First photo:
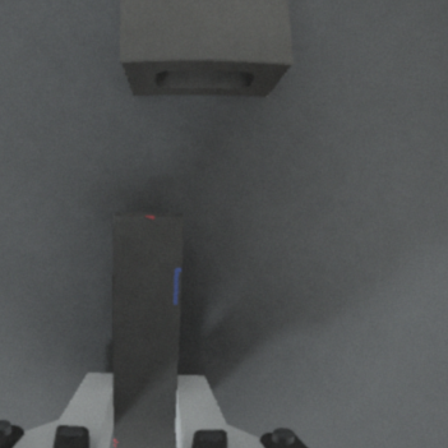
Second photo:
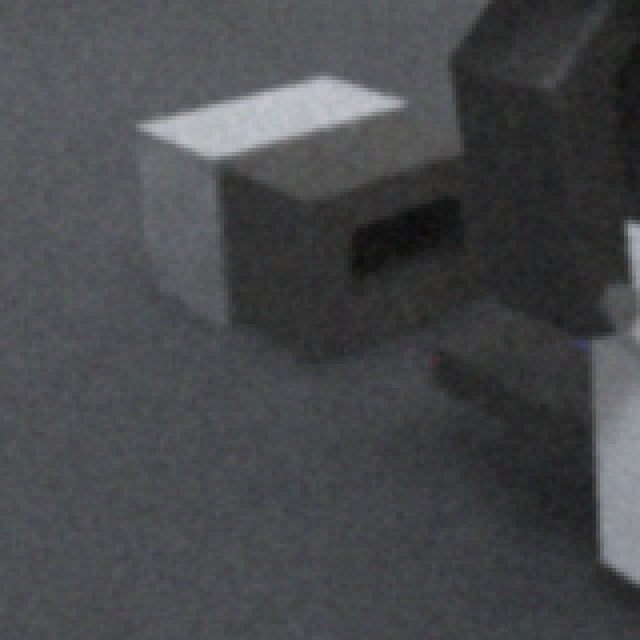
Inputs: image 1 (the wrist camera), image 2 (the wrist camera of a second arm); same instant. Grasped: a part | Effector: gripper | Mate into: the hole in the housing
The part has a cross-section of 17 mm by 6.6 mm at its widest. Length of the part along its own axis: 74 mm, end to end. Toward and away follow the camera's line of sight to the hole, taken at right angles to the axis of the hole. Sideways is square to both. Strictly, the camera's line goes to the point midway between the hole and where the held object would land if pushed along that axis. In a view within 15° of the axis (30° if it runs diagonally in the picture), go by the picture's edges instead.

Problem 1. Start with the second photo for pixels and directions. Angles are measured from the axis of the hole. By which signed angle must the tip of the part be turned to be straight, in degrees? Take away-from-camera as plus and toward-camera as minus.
-2°

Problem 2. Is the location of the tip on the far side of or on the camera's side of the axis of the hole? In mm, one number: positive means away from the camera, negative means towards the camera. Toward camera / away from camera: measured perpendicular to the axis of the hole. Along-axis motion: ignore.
-10.8

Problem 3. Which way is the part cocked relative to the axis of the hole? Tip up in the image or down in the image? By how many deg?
Up, 1°

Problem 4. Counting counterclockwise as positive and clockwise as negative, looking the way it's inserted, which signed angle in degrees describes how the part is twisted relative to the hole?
-3°

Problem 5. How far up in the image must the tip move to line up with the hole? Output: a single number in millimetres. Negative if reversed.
9.3

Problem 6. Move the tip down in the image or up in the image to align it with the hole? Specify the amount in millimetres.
Up, 9.3 mm
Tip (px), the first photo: (148, 212)
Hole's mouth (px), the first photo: (204, 79)
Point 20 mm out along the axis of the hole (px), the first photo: (205, 155)
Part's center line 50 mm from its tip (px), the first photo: (145, 399)
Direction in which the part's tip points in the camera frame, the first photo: [0.03, -0.98, -0.21]
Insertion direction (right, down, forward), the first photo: [-0.01, -0.98, -0.21]
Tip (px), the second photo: (476, 346)
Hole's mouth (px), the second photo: (408, 249)
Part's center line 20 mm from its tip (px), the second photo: (567, 393)
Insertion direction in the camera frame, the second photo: [-0.69, -0.16, 0.71]
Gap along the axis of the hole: 34.1 mm
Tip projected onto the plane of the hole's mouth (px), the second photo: (339, 281)
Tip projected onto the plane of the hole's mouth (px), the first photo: (147, 81)

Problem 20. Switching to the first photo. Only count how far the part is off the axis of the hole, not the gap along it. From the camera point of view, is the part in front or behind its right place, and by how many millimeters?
Behind, 1.1 mm

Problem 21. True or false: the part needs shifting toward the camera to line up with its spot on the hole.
True
